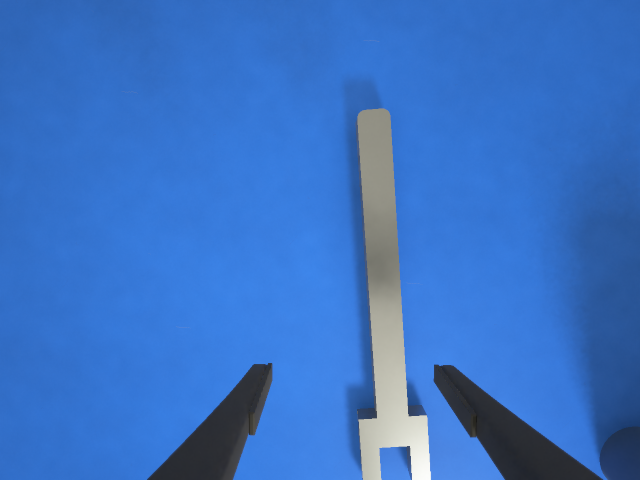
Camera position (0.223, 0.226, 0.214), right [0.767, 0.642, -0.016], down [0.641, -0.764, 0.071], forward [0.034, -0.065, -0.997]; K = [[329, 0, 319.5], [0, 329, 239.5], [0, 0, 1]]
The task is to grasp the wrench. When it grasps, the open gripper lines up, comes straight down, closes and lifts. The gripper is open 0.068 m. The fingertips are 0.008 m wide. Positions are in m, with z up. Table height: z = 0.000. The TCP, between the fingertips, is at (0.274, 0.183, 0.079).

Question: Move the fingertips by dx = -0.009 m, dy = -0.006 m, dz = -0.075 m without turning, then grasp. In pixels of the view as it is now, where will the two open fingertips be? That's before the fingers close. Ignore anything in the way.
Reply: (273, 315) and (378, 316)

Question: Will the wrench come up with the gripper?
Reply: No

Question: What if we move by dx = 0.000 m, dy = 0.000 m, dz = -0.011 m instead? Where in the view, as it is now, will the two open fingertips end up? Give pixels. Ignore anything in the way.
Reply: (276, 360) and (425, 361)

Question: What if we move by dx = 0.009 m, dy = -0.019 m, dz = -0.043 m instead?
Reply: (275, 369) and (397, 370)

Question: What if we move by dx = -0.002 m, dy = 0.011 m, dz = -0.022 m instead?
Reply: (291, 331) and (430, 332)

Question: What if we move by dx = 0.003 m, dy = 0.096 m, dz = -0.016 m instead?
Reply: (418, 203) and (569, 203)
